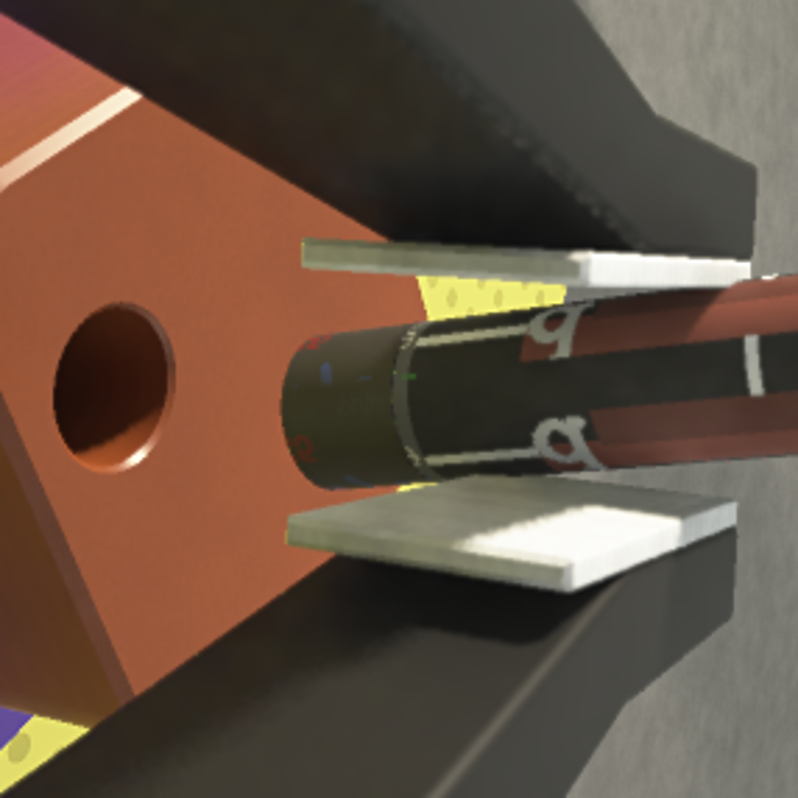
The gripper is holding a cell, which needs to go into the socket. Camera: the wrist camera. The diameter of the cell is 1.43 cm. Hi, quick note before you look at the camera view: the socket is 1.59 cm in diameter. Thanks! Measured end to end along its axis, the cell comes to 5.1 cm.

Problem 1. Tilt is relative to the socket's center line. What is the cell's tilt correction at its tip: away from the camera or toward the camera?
The tip needs 2° toward the camera.
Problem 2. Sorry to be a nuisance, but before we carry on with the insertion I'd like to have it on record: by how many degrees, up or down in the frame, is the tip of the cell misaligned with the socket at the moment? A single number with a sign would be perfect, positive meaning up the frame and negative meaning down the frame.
-10°
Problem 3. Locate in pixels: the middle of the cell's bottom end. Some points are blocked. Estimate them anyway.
(327, 412)
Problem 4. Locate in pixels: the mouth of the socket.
(117, 387)
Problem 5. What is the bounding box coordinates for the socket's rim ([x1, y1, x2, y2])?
[57, 308, 172, 467]
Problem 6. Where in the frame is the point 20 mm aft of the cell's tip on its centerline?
(516, 393)
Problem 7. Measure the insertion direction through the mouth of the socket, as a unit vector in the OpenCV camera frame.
[-0.90, -0.06, 0.43]
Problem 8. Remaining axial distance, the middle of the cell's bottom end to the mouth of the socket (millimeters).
26 mm
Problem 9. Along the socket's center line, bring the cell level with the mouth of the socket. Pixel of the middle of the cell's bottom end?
(114, 387)
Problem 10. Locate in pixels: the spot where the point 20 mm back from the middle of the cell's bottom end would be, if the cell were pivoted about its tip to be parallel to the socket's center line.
(518, 434)
